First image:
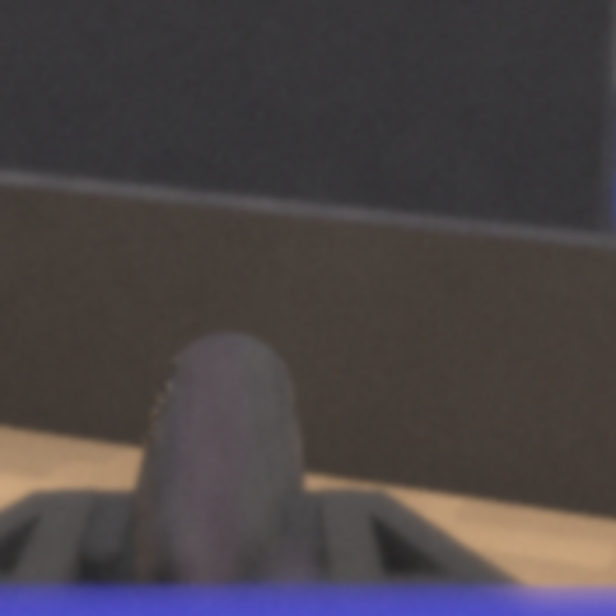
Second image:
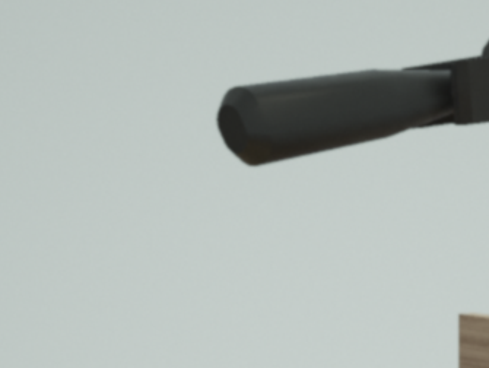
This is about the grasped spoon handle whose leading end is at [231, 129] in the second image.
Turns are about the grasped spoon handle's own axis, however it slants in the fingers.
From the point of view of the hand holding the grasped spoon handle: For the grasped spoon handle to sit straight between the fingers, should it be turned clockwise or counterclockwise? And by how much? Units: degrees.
20 deg counterclockwise
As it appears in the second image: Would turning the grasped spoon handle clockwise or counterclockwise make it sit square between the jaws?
Clockwise
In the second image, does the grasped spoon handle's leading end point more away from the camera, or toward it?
Toward
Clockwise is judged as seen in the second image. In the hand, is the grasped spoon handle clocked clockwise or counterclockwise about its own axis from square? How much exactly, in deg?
20 deg counterclockwise
